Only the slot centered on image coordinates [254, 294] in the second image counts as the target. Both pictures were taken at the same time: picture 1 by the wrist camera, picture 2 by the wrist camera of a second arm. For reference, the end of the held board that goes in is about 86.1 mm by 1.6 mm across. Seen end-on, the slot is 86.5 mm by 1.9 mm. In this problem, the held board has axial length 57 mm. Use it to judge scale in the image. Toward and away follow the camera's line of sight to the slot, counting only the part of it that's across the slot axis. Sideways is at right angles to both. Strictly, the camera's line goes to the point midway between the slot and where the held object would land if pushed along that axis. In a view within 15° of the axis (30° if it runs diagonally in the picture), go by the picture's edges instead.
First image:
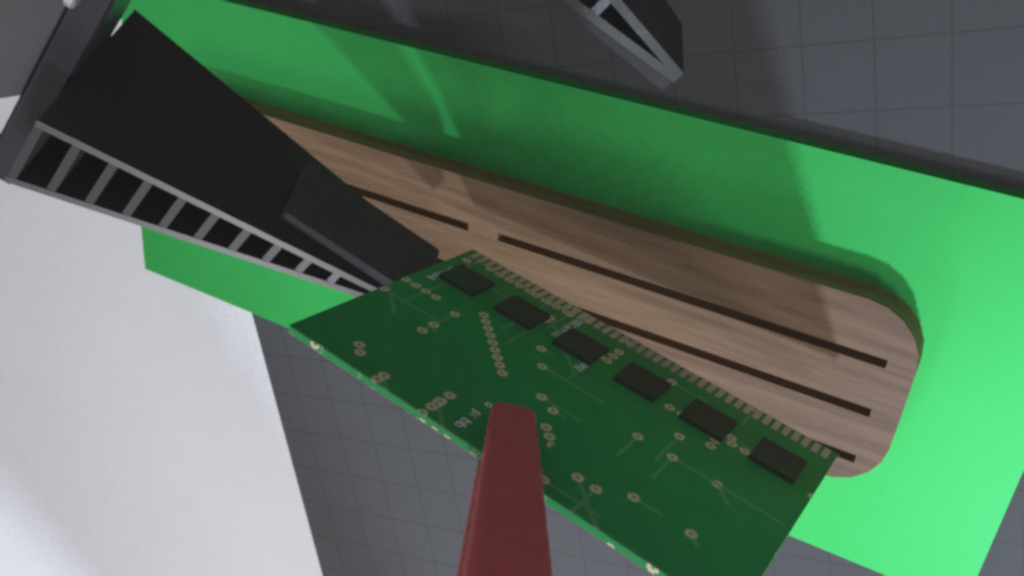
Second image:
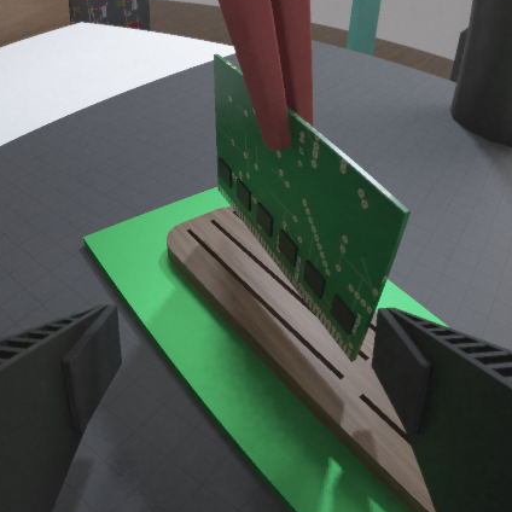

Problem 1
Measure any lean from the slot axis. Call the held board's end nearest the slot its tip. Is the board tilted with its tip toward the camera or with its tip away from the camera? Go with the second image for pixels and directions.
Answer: It's tilted 6° with its tip away from the camera.
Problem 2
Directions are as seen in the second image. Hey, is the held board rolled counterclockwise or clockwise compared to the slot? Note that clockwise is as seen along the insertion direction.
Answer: Clockwise
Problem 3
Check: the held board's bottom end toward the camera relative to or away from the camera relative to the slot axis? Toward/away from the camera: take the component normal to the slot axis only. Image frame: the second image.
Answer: Away
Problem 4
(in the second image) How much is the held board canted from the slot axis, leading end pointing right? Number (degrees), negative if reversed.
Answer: +2
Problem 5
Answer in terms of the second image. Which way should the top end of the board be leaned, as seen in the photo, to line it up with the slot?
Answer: Right
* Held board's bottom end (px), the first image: (639, 346)
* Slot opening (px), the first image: (675, 295)
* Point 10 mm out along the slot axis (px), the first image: (657, 313)
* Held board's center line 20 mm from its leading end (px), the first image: (594, 379)
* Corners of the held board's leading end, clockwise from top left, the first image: (480, 253), (828, 448), (825, 454), (479, 259)
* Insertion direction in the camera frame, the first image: [0.49, -0.37, 0.79]
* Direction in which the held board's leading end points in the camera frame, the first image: [0.53, -0.26, 0.81]
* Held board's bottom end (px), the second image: (277, 262)
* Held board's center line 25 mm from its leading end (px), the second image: (281, 205)
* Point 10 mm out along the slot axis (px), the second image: (256, 272)
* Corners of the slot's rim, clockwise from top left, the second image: (188, 232), (192, 231), (341, 372), (336, 376)
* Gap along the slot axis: 12 mm
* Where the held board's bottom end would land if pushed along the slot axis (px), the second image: (273, 288)
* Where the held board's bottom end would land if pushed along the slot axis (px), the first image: (661, 322)
